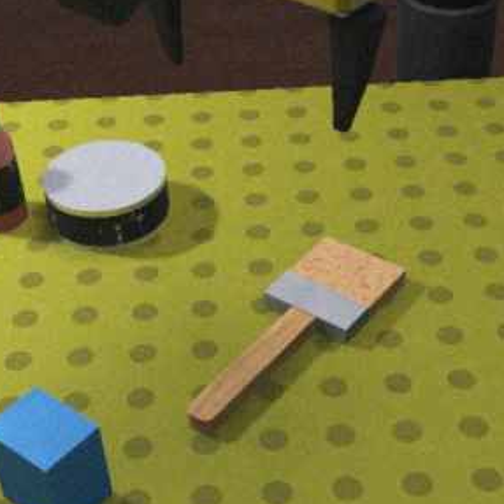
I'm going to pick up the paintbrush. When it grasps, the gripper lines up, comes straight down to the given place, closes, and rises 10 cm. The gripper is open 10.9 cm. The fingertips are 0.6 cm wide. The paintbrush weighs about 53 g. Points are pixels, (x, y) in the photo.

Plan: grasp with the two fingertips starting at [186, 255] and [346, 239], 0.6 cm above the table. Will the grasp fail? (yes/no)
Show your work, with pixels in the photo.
Way in: clear.
The fingers overlap it by 0.6 cm from their tips.
They only catch its edge, so the first finger pushes it aside.
Answer: yes
